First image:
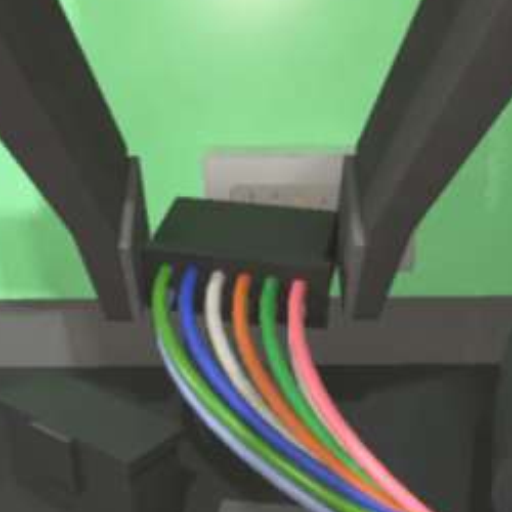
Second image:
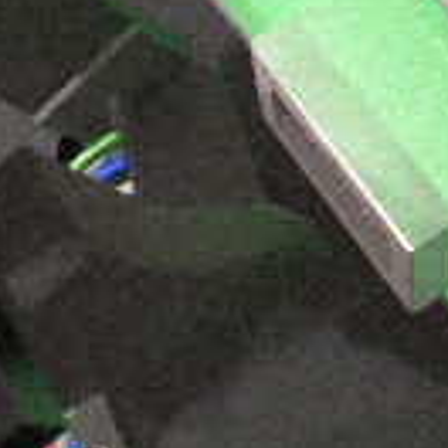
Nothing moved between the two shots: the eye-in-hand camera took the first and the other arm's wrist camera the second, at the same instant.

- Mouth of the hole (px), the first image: (311, 216)
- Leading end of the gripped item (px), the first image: (256, 231)
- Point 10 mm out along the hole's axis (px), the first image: (316, 234)
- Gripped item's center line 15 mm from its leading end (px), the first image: (235, 282)
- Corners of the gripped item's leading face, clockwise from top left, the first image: (173, 194), (341, 210), (337, 267), (180, 250)
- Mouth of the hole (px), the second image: (329, 177)
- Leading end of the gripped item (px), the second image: (257, 149)
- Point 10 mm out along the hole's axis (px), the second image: (267, 216)
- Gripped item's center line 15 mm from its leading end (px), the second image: (160, 196)
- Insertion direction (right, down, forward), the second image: [0.82, -0.48, 0.31]
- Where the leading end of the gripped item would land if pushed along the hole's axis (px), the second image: (290, 129)
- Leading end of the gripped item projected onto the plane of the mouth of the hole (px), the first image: (255, 220)
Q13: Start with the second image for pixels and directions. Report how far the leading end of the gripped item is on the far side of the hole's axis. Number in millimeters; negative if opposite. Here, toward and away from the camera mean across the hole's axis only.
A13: +5
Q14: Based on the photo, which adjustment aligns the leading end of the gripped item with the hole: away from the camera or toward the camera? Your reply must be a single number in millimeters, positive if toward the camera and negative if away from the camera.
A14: +5
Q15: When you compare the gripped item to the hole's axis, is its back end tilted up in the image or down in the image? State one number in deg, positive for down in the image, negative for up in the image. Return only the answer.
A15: -6
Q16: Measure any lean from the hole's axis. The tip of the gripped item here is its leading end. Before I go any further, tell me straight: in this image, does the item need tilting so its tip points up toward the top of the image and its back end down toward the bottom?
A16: Yes
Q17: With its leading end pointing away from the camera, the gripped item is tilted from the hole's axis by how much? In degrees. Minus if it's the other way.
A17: -19
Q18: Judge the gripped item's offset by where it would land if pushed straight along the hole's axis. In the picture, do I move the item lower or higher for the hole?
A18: Move it lower in the picture.
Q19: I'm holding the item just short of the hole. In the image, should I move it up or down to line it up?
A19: down
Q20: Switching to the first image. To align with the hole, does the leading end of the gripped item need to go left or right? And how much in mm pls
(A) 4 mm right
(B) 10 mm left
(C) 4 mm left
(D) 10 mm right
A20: D
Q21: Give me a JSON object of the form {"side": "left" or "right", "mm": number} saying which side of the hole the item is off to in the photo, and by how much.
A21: {"side": "left", "mm": 10}
